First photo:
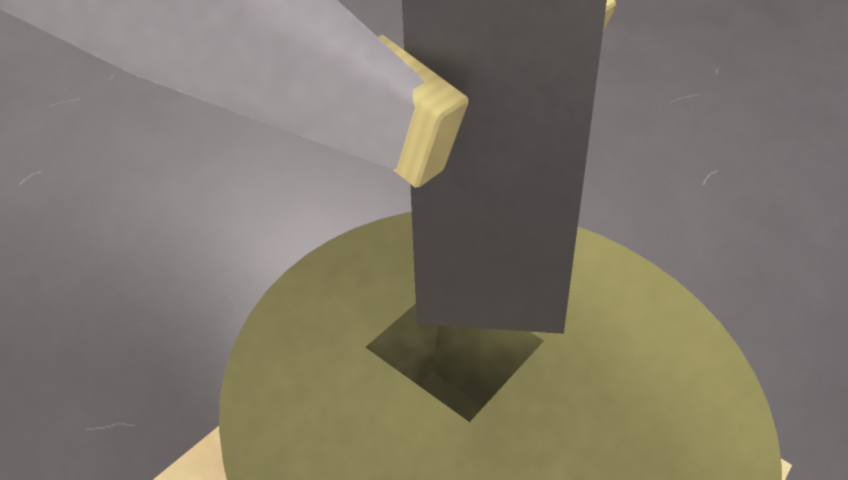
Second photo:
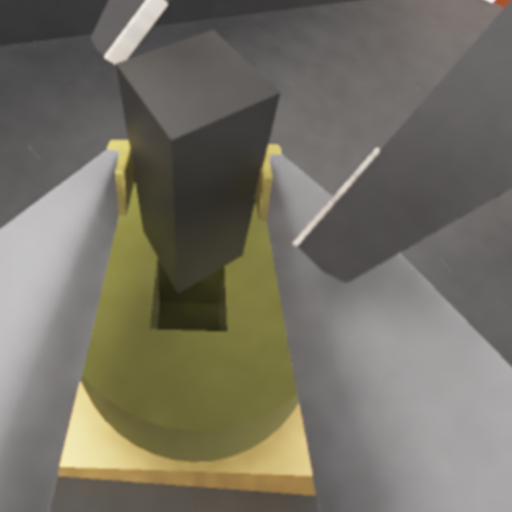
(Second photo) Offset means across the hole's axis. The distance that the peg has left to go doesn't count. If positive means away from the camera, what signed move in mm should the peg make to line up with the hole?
-6 mm

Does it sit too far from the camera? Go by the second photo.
Yes.

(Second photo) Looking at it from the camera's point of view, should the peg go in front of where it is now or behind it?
front

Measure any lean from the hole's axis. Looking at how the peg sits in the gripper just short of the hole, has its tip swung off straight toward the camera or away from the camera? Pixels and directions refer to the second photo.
Its tip has swung 8° away from the camera.

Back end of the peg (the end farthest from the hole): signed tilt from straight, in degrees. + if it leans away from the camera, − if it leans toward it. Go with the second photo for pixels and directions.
-8°

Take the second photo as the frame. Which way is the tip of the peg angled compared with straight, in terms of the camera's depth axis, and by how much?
Away from the camera, 8°

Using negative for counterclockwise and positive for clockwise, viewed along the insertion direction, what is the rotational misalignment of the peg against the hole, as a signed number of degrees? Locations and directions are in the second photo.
-32°

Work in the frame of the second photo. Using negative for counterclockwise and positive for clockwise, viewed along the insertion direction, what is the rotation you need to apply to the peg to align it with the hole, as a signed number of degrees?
+32°

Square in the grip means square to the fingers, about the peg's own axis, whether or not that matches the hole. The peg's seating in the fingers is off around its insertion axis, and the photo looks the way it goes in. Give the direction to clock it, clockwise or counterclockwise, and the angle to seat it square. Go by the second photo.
clockwise, 32°

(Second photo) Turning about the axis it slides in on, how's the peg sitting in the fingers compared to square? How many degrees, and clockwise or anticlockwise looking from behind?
32 degrees anticlockwise
